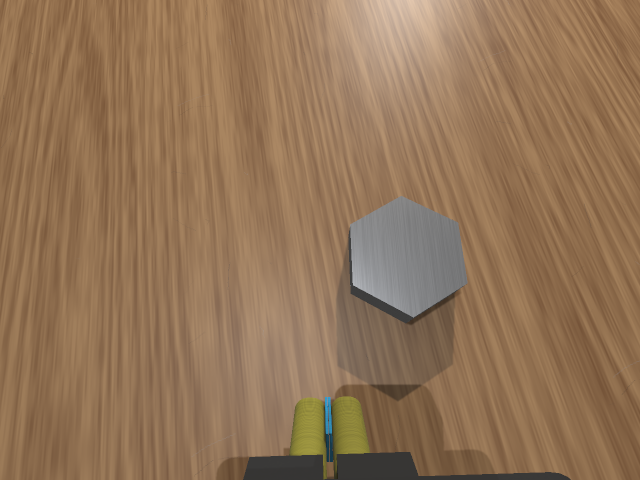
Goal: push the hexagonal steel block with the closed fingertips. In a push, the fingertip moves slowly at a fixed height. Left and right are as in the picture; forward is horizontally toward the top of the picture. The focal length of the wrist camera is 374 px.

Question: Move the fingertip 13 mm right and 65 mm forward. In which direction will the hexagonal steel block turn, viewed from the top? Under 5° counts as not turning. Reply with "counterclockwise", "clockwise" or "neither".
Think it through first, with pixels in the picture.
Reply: The push goes from (328, 409) to (353, 263).
In the picture, it goes mostly up.
The center of mass is at (403, 258).
The push's line passes left of the center of mass.
Pushing up, left of the center of mass, turns it clockwise.
Answer: clockwise

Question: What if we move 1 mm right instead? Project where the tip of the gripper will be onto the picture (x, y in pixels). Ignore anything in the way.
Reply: (331, 409)

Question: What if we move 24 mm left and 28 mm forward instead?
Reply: (275, 342)

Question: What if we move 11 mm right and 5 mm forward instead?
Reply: (352, 397)
